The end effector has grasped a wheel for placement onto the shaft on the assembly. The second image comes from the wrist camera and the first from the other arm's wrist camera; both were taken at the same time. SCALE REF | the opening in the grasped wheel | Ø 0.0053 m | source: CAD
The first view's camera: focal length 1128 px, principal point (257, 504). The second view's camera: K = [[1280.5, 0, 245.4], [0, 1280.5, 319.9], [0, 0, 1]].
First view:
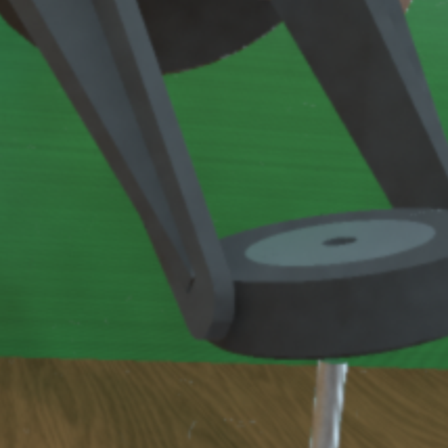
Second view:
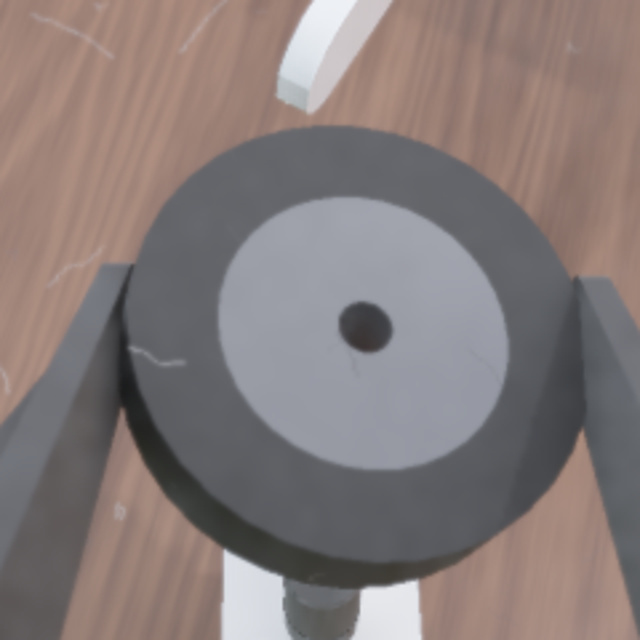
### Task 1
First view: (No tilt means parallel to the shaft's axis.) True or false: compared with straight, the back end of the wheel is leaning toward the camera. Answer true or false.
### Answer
true

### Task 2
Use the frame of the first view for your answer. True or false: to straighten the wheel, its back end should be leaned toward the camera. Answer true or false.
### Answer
false

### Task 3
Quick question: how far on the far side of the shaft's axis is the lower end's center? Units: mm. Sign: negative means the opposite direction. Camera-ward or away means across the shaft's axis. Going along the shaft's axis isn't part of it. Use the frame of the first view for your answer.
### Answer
-2.9

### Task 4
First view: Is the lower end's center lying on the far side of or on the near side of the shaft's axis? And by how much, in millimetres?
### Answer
near side, 2.9 mm
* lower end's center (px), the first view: (346, 314)
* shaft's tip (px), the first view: (332, 361)
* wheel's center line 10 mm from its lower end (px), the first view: (340, 248)
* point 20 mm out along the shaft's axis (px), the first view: (346, 230)
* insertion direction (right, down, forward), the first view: [-0.08, 0.94, 0.33]
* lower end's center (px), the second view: (336, 371)
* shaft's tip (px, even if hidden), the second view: (330, 429)
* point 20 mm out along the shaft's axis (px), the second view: (334, 350)
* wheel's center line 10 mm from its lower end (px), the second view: (362, 331)
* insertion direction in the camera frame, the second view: [0.04, 0.44, 0.90]
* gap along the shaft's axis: 8.0 mm
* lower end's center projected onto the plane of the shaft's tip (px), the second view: (335, 402)
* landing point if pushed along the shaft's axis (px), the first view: (340, 365)
